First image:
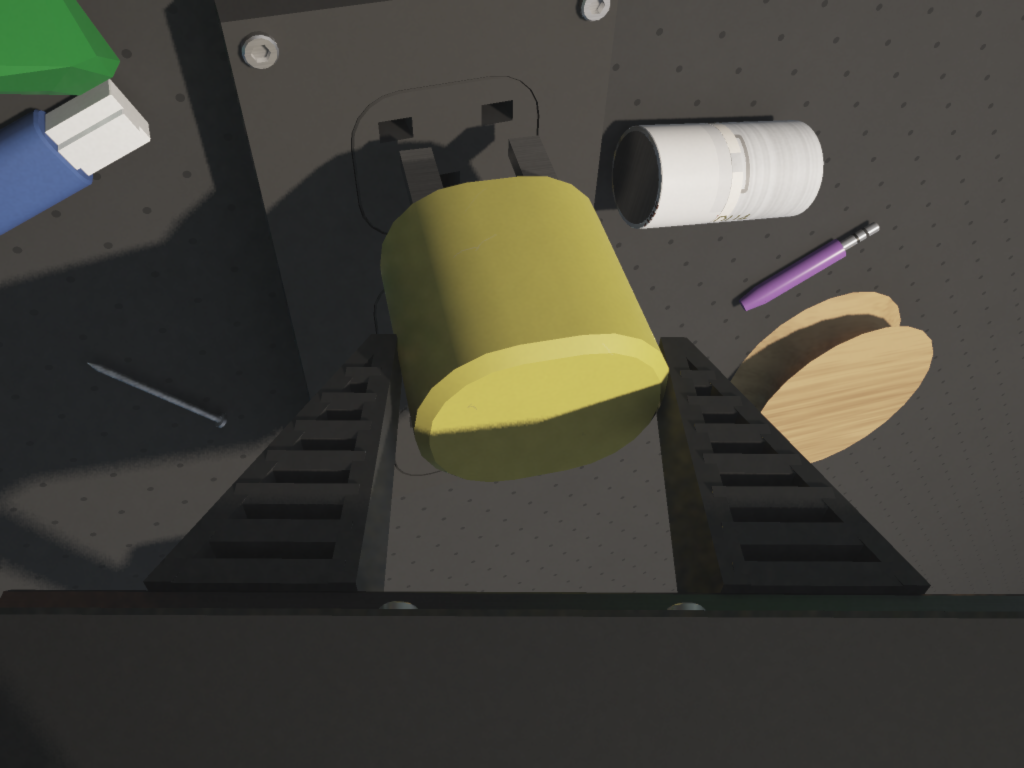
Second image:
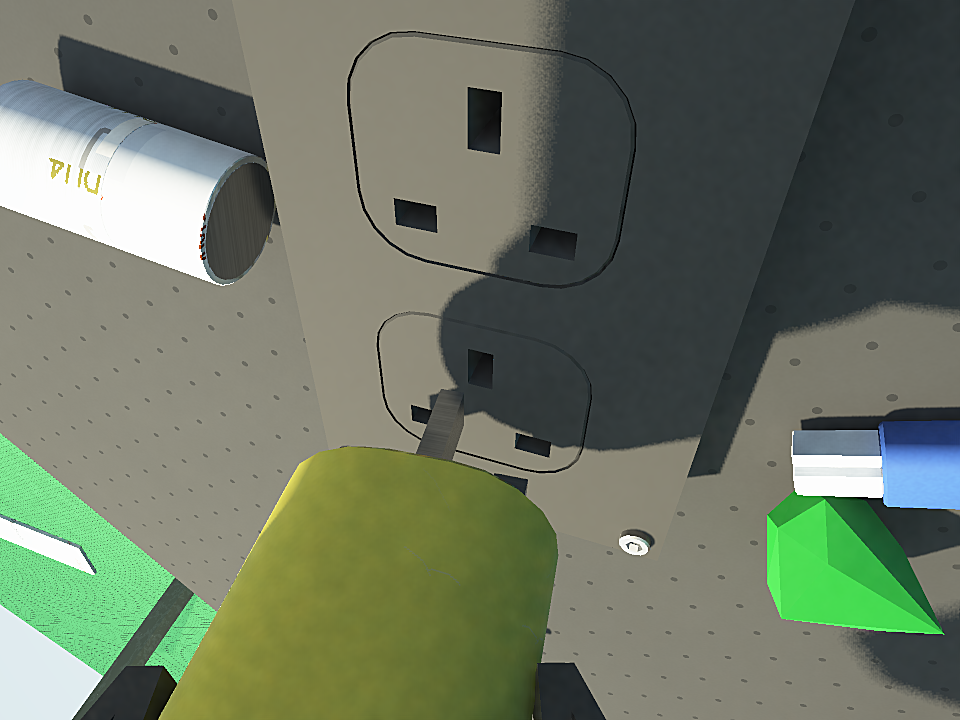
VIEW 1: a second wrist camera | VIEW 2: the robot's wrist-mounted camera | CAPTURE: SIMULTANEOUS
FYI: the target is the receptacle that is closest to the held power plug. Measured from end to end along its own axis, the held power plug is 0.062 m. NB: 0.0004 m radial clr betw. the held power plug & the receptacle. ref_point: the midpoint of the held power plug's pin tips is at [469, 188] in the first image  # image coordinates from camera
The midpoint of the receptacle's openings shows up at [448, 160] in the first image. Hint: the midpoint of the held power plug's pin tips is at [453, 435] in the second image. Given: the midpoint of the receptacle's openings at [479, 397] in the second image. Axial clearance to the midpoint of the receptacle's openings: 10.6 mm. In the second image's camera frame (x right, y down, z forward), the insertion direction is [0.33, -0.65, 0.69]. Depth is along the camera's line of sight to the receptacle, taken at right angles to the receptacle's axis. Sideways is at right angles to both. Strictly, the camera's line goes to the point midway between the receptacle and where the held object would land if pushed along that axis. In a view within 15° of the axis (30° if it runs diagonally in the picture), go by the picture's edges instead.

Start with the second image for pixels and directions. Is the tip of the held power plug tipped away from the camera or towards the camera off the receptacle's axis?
away
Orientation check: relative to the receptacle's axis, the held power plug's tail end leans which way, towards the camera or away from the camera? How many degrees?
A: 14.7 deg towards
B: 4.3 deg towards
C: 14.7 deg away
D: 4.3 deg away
B
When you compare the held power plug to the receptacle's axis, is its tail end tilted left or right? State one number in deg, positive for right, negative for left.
5.2
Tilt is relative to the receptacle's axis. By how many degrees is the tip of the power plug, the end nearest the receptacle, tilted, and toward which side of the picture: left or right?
5.2° to the left
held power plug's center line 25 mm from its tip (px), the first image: [496, 268]
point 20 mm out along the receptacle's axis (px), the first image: [477, 214]
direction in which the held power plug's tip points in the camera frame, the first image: [-0.23, -0.76, 0.61]
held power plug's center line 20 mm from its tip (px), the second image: [422, 526]
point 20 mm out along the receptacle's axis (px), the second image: [441, 478]
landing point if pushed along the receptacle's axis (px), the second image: [473, 395]
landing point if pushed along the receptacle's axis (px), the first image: [454, 161]
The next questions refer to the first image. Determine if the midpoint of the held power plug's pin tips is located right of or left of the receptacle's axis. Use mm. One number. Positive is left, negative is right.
-1
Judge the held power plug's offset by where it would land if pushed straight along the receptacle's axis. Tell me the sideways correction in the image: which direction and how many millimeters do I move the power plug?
Left, 1 mm
